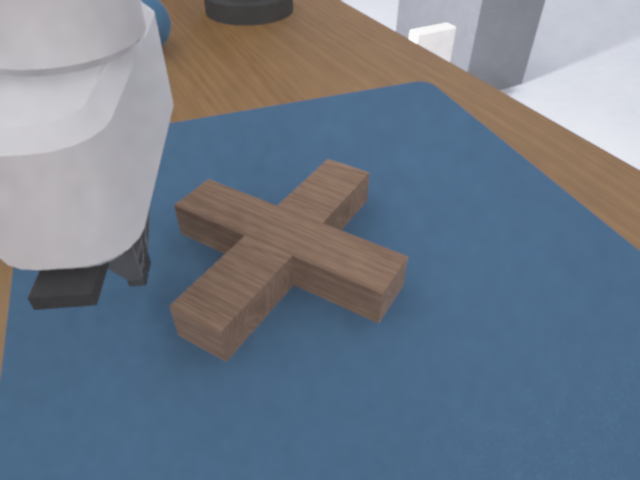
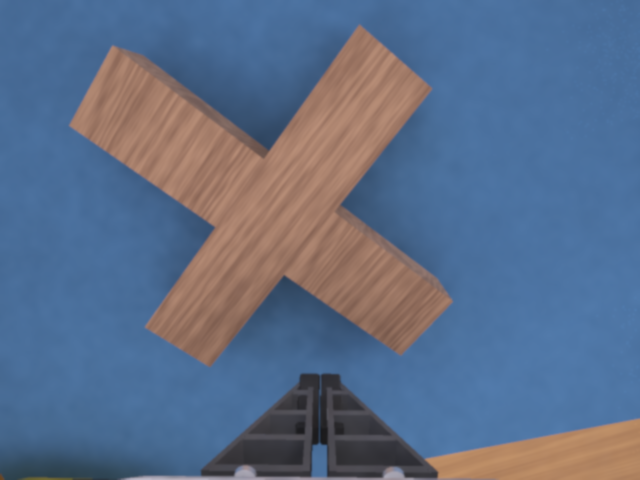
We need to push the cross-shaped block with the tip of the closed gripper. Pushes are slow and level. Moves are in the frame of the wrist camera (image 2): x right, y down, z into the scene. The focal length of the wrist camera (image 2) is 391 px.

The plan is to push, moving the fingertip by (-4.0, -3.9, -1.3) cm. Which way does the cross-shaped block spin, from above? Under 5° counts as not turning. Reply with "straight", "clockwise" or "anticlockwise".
clockwise

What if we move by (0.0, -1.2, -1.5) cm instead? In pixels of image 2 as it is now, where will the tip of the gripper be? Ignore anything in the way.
(320, 362)
